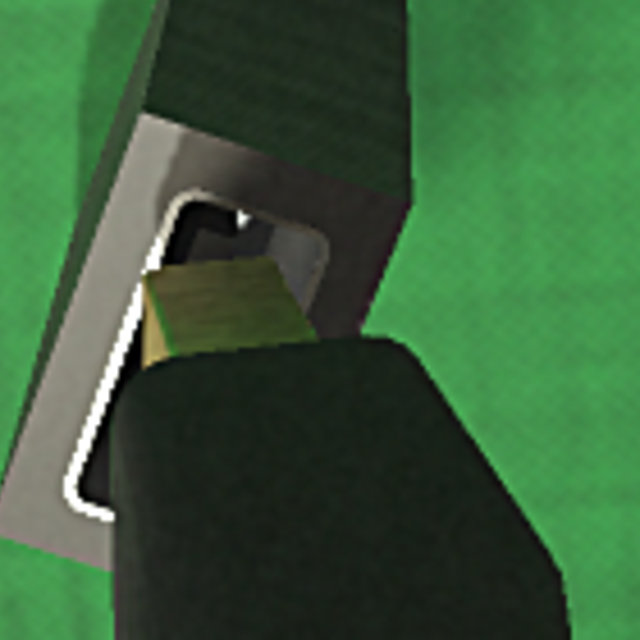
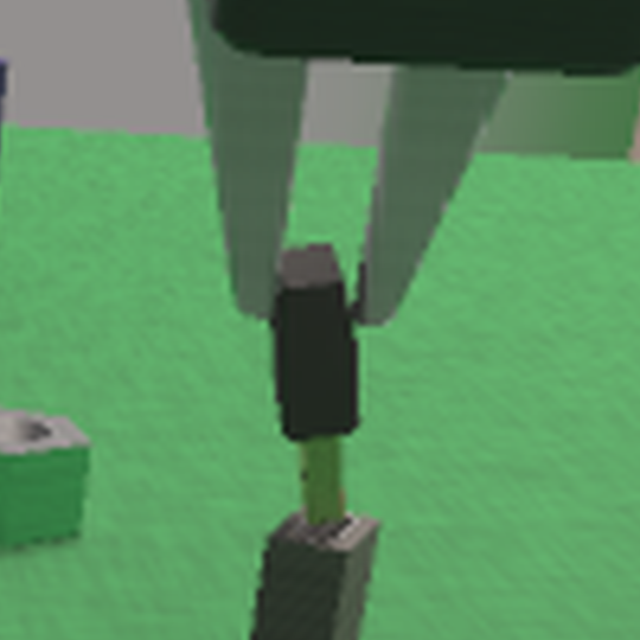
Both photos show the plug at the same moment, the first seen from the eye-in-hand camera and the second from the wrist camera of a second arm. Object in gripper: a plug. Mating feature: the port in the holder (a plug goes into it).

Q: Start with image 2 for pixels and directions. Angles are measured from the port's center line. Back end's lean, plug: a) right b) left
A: b

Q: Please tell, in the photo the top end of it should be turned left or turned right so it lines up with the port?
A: right

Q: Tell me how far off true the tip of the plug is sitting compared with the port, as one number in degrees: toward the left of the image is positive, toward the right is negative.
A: -11°

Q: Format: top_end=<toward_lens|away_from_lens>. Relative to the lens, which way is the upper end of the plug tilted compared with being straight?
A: top_end=toward_lens

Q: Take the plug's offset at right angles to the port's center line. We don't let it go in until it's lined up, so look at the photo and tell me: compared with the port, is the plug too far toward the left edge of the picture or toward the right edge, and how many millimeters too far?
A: Toward the left edge, 0.9 mm

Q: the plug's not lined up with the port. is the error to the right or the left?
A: to the left

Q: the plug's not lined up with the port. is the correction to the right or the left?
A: to the right

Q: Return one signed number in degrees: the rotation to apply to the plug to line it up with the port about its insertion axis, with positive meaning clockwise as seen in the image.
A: 20

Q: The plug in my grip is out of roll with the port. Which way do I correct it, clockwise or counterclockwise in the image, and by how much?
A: Clockwise, by 20°.

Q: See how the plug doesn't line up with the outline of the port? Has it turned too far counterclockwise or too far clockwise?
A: counterclockwise
